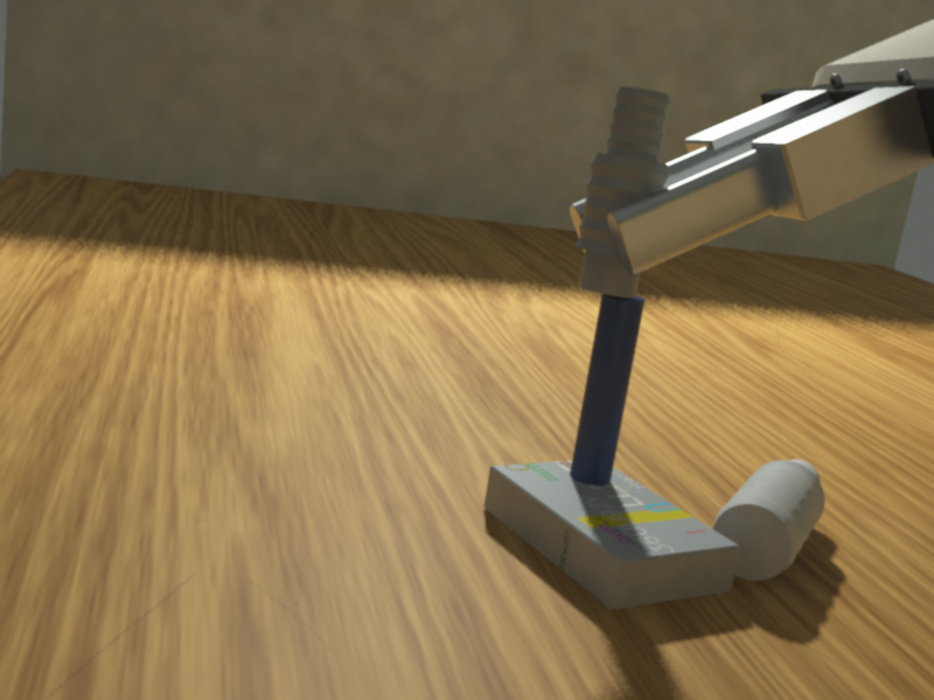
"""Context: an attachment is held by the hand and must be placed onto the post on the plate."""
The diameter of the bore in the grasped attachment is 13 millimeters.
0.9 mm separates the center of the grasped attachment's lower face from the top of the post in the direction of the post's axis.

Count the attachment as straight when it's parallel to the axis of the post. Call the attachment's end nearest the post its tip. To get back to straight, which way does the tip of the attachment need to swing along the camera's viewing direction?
Away from the camera
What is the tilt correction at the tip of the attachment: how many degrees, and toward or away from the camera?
5° away from the camera
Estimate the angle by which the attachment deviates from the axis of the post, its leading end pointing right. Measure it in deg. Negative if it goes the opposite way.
0
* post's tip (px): (623, 296)
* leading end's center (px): (606, 292)
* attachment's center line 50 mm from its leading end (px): (638, 120)
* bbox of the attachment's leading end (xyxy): [578, 286, 634, 297]
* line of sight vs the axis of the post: 80°
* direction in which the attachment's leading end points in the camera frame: [-0.16, 0.97, 0.16]
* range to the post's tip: 33.4 cm
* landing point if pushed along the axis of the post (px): (606, 295)
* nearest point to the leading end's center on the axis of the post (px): (624, 293)
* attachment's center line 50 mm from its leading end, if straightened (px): (637, 120)
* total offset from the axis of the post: 5.7 mm
